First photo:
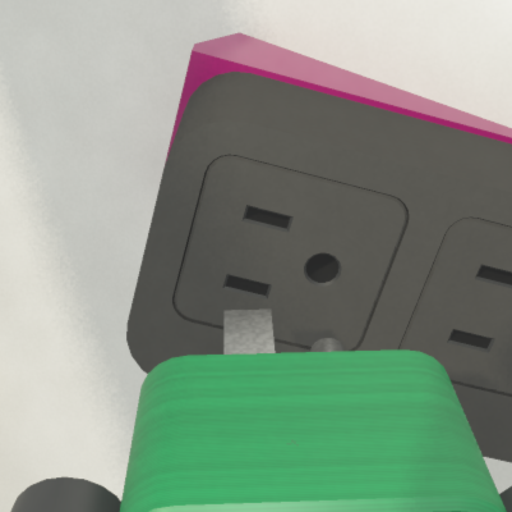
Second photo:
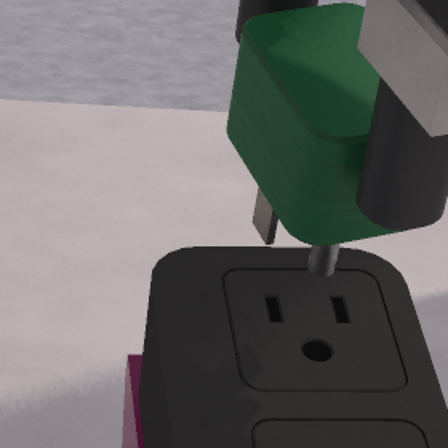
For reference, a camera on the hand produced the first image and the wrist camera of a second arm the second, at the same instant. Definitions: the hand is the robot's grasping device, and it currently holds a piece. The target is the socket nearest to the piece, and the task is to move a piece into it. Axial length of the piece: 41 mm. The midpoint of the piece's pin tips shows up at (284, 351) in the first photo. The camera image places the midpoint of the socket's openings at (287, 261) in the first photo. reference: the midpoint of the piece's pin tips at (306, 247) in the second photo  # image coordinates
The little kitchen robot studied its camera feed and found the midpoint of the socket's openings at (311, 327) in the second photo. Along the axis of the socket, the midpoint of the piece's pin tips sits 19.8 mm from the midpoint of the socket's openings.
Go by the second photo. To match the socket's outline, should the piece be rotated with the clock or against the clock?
with
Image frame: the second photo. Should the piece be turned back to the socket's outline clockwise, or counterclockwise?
clockwise
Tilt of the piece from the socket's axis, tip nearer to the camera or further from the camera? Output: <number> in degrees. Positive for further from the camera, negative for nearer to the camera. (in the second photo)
2
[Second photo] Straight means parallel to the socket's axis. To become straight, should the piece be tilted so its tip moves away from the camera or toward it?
It should be tilted so its tip moves toward the camera.
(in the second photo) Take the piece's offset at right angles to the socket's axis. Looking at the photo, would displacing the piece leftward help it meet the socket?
No
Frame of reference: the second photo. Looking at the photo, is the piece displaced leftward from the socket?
Yes
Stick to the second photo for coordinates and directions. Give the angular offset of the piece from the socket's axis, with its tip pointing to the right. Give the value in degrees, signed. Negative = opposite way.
-1
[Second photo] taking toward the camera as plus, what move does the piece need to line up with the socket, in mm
-1 mm
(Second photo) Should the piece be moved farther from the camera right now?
Yes
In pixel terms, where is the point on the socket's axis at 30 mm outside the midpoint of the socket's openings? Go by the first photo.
(293, 372)
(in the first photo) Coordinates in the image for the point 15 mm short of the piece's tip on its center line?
(292, 422)
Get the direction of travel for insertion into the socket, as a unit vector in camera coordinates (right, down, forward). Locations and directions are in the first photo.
[0.00, -0.40, 0.92]
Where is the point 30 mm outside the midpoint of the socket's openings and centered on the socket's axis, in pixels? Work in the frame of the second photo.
(335, 203)
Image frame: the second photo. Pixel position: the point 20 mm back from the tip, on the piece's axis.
(324, 162)
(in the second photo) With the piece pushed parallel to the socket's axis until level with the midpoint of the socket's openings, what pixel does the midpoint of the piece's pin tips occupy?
(291, 327)
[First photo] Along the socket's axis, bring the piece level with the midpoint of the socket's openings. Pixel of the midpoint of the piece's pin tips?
(282, 281)
